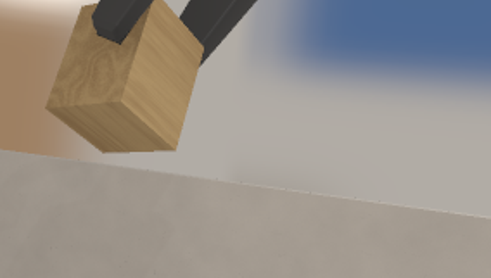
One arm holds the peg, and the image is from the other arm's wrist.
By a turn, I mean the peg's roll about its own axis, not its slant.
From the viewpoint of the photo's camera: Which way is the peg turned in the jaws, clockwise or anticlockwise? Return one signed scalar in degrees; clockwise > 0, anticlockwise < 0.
-18
